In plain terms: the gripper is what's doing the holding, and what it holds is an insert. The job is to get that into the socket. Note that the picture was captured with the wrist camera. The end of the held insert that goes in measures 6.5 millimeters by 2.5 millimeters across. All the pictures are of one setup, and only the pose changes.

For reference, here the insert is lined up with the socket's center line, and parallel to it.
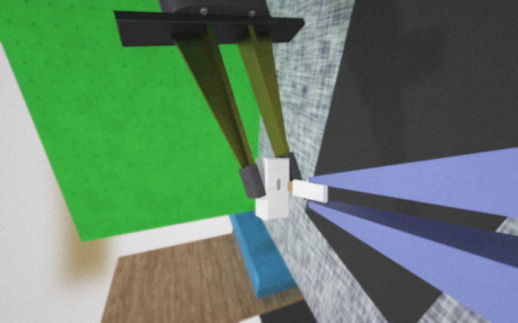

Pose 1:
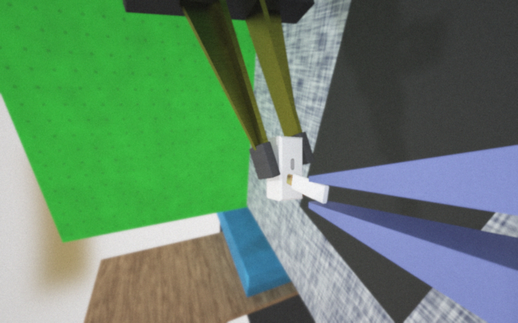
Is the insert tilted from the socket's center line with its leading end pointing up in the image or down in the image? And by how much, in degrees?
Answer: Up, 10°

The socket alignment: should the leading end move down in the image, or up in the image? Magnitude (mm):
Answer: Up, 9 mm
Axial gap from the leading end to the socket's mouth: 3 mm

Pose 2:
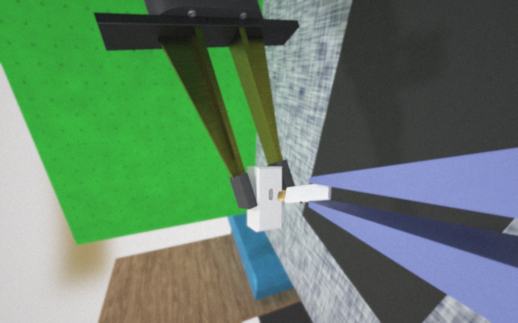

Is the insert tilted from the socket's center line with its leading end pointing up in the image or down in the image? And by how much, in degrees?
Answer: Down, 17°

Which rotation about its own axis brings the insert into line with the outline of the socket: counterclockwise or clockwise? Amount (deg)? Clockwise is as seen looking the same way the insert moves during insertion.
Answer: Counterclockwise, 28°

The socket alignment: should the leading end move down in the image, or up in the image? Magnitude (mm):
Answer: 0 mm
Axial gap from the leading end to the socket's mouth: 11 mm

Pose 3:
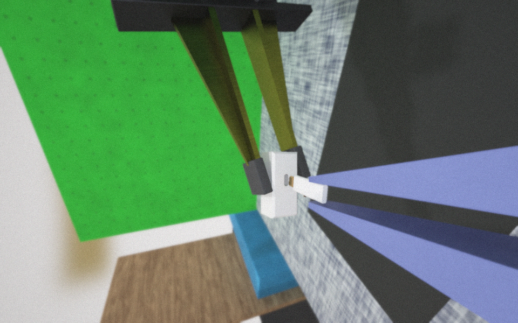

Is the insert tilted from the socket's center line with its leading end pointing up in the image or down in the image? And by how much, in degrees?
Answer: Up, 8°

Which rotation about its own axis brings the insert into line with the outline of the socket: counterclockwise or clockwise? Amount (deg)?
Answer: 0°

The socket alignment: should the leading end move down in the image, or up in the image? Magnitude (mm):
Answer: 0 mm
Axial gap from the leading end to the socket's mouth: 2 mm

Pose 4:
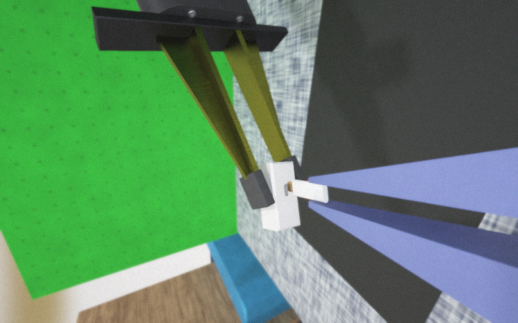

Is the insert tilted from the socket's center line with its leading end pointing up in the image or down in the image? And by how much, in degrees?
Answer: Up, 8°

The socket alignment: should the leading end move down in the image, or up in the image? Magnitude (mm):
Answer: Down, 2 mm
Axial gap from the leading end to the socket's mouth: 1 mm

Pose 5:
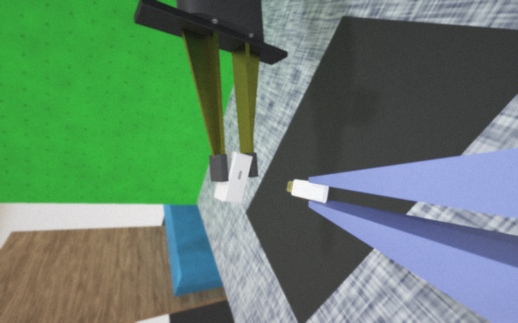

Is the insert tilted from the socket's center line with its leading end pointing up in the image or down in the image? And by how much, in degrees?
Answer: Down, 3°

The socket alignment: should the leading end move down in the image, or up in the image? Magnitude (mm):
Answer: Down, 2 mm
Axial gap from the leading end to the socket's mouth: 55 mm

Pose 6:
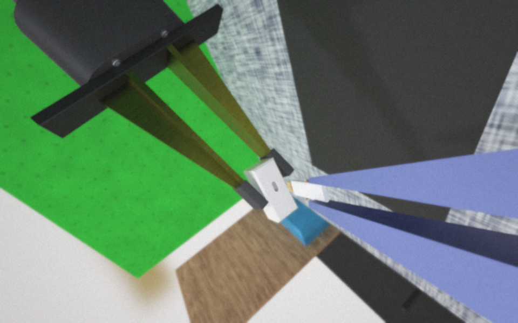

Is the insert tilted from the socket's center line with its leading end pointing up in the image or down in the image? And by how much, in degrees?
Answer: Up, 3°

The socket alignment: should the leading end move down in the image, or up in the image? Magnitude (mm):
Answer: Down, 1 mm
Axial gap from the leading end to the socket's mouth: 15 mm

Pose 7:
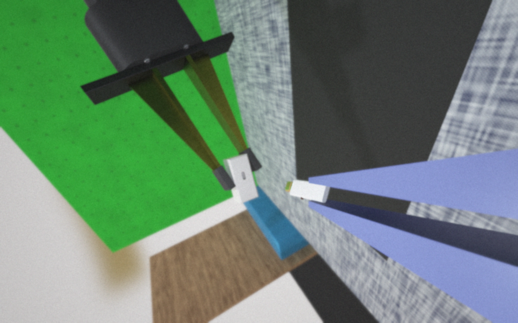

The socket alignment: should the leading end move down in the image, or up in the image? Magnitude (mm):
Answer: Up, 2 mm
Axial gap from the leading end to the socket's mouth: 64 mm
